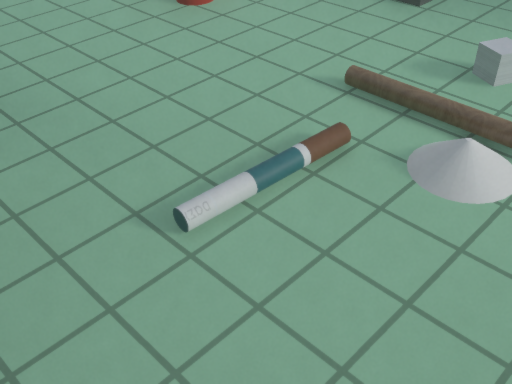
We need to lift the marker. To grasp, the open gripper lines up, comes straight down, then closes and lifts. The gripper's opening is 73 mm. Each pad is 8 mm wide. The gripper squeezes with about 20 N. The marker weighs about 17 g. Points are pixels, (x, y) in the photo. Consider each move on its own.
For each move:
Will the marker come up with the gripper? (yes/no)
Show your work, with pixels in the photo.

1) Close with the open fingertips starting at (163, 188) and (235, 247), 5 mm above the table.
Way in: clear.
The fingers overlap it by 11 mm from their tips.
Width at the pads: 15 mm
Once gripped, the pads press on it head-on.
Weight: about 17 g
Center of mass: (270, 171), 59 mm horizontally from the middle of where it's gripped
The pads can hold that.
Answer: yes

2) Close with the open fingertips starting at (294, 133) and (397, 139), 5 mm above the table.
Way in: clear.
The fingers overlap it by 12 mm from their tips.
They meet a corner or a slope.
That's too steep for friction to hold.
Answer: no

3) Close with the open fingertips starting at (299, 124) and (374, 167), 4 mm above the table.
Way in: clear.
The fingers overlap it by 12 mm from their tips.
Width at the pads: 15 mm
Once gripped, the pads press on it head-on.
Weight: about 17 g
Center of mass: (270, 171), 59 mm horizontally from the middle of where it's gripped
The pads can hold that.
Answer: yes

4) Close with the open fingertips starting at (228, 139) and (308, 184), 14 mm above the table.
Way in: clear.
The fingers overlap it by 2 mm from their tips.
They meet a corner or a slope.
That's too steep for friction to hold.
Answer: no

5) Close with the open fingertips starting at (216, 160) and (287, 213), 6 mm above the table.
Way in: clear.
The fingers overlap it by 10 mm from their tips.
Width at the pads: 15 mm
Once gripped, the pads press on it head-on.
Weight: about 17 g
Center of mass: (270, 171), 18 mm horizontally from the middle of where it's gripped
The pads can hold that.
Answer: yes
